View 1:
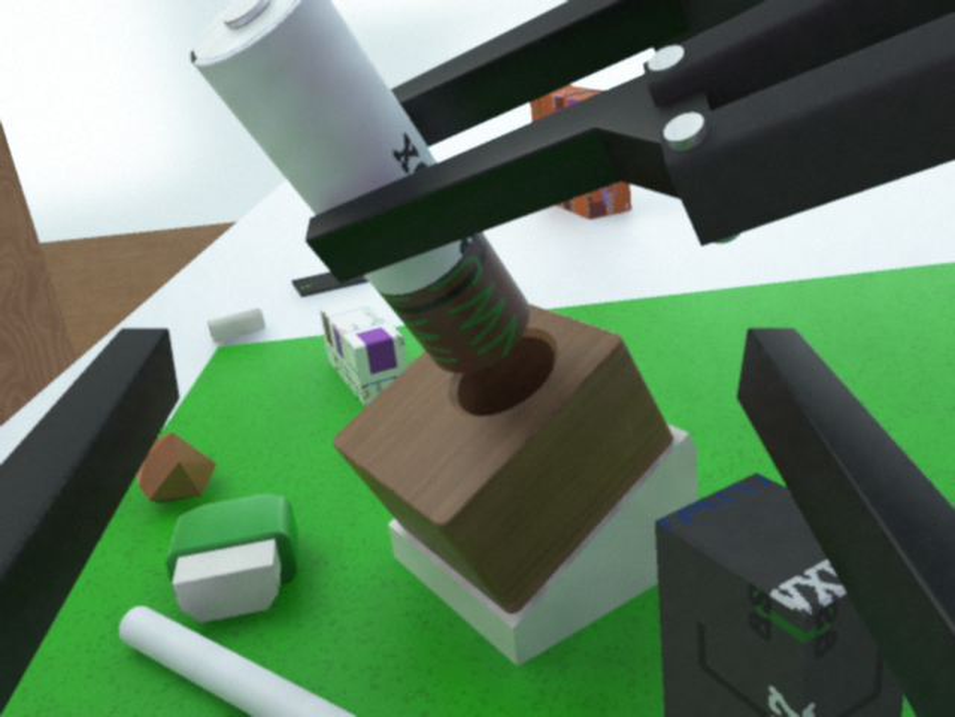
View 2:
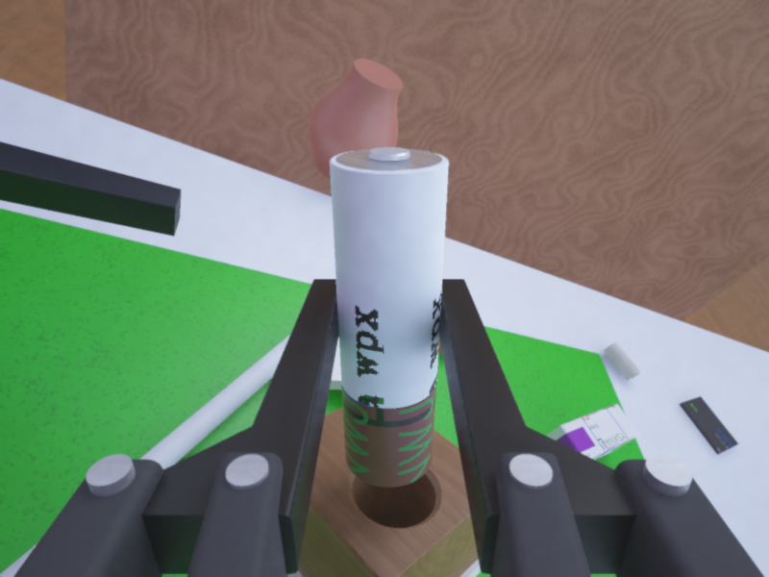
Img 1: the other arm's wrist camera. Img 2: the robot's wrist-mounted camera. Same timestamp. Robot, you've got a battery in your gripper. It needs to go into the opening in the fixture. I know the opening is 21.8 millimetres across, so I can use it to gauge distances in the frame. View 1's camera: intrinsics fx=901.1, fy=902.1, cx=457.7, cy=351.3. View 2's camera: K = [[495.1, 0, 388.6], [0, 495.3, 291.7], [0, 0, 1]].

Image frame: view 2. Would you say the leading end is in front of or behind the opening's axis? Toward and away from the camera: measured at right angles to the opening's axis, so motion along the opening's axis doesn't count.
In front
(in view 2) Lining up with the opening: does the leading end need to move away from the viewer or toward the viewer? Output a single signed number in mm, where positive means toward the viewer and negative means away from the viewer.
-2.6
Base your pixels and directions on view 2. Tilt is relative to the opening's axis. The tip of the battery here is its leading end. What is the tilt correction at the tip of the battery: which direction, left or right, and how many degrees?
Left, 7°
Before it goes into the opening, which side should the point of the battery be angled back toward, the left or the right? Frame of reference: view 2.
It should be angled back toward the left.
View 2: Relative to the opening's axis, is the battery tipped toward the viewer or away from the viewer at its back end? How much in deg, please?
1° toward
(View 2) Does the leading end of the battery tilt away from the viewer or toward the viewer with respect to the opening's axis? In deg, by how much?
1° away
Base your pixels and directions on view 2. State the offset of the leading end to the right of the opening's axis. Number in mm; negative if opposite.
-2.9
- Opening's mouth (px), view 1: (502, 370)
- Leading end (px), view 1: (480, 329)
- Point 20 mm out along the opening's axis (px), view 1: (454, 297)
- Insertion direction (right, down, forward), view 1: [0.47, 0.70, 0.55]
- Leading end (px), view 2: (389, 453)
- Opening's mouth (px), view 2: (394, 487)
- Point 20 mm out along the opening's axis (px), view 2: (406, 427)
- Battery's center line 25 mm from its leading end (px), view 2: (389, 367)
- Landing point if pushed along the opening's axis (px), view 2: (382, 493)
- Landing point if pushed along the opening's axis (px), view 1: (511, 378)
